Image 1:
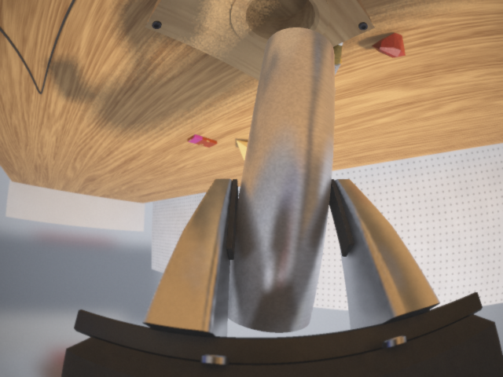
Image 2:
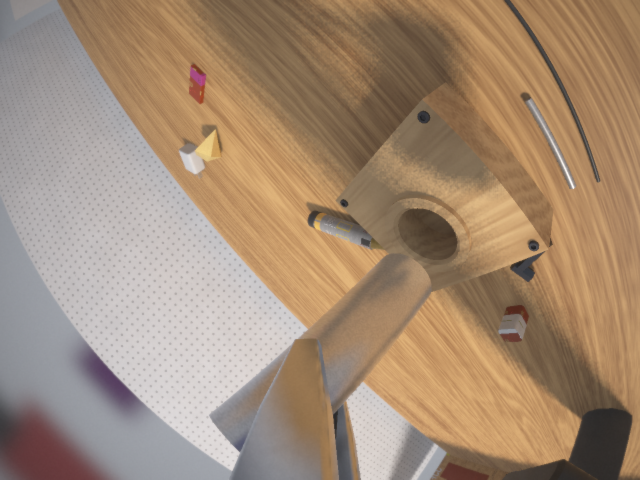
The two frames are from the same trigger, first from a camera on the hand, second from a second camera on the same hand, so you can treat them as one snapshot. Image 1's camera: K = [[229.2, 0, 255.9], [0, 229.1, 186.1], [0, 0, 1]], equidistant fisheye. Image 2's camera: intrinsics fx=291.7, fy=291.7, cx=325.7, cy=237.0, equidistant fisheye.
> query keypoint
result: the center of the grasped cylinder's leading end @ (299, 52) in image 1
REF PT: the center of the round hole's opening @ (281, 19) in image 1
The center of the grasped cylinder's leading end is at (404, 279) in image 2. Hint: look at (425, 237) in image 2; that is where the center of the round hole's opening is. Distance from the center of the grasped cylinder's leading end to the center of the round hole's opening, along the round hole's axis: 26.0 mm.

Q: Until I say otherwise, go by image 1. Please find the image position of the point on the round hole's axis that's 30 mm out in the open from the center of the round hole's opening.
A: (285, 58)

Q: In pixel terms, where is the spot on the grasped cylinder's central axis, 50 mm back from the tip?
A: (289, 154)

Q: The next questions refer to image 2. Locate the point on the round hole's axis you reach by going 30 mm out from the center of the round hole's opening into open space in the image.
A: (400, 276)

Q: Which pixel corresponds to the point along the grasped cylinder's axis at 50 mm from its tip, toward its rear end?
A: (342, 347)

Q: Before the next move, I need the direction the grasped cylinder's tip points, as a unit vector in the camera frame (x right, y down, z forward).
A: [0.66, -0.49, 0.57]

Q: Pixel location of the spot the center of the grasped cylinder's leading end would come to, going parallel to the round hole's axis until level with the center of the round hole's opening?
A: (425, 246)

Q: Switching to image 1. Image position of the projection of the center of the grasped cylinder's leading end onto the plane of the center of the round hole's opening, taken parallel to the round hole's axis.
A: (293, 20)

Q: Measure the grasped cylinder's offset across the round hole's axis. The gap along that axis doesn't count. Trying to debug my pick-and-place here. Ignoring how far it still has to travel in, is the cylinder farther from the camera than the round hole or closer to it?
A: Farther

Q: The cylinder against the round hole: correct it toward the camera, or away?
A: toward the camera

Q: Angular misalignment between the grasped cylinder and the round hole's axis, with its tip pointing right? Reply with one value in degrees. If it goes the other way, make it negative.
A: 9.1

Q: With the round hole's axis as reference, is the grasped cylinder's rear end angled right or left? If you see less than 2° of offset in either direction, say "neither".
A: left

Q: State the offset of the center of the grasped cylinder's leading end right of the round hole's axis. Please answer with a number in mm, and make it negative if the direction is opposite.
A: 7

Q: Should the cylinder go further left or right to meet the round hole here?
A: left

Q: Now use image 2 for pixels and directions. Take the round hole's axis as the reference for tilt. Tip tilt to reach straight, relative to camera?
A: 7.5° toward the camera.

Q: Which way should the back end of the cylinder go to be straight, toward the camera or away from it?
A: Away from the camera, by 7.5°.
